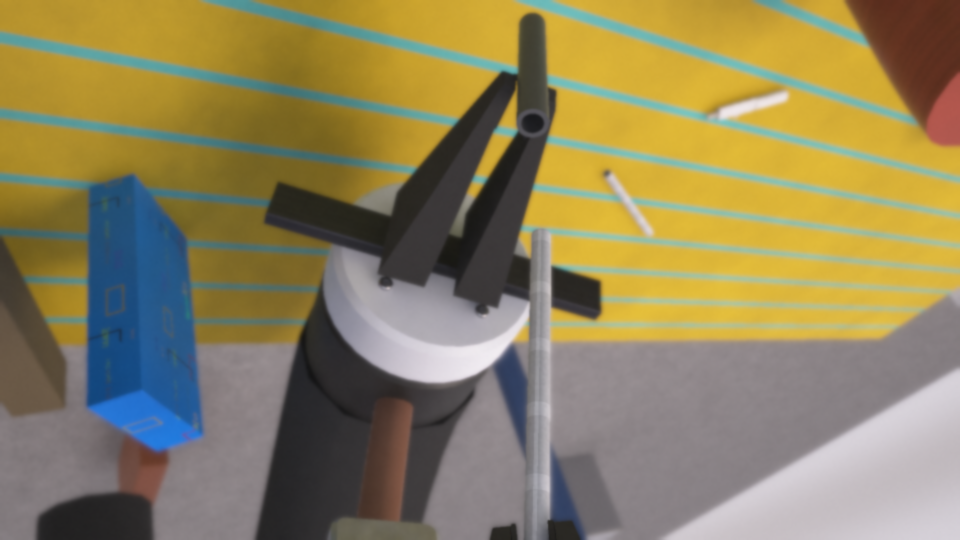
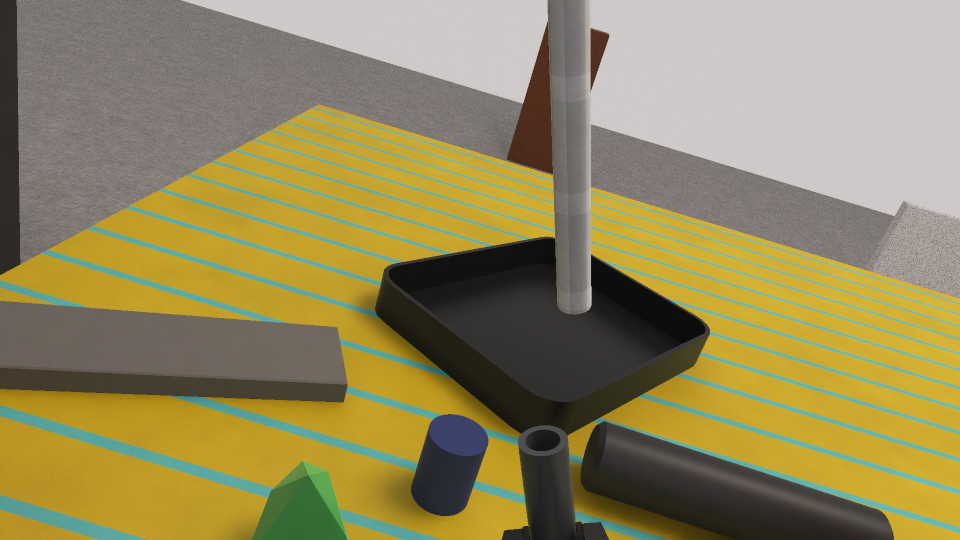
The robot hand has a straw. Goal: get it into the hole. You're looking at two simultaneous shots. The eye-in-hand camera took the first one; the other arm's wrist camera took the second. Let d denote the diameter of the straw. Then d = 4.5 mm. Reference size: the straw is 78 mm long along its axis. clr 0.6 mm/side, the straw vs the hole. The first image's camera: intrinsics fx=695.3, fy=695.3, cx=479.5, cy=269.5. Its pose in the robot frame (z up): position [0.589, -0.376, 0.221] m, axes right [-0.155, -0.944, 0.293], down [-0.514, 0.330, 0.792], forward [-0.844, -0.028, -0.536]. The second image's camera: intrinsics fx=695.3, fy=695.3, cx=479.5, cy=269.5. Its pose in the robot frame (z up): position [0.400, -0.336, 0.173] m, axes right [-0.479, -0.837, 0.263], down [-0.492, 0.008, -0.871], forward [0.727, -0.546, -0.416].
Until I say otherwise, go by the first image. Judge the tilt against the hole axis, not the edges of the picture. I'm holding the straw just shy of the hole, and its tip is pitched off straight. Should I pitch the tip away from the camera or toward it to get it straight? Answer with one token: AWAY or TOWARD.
AWAY
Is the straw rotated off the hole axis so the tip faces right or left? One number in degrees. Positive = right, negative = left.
1
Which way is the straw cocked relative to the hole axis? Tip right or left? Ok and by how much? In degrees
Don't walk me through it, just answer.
right, 1°
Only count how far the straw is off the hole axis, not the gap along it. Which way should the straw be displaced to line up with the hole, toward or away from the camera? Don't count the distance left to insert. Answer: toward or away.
toward
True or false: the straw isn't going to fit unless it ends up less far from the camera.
True
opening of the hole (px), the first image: (532, 123)
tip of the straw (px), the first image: (541, 234)
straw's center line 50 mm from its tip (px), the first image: (537, 446)
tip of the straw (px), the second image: (574, 304)
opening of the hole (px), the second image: (542, 440)
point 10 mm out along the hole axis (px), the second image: (536, 386)
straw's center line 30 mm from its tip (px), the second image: (570, 79)
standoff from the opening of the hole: 28 mm
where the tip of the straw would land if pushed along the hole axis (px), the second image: (588, 475)
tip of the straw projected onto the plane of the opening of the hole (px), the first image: (539, 160)
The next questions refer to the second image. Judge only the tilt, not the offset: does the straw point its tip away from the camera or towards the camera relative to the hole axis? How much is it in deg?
away, 9°
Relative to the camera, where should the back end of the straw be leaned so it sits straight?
Away from the camera
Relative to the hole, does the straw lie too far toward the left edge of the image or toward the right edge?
It lies too far toward the right edge.
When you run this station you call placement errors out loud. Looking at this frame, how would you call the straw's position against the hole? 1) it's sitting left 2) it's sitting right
2
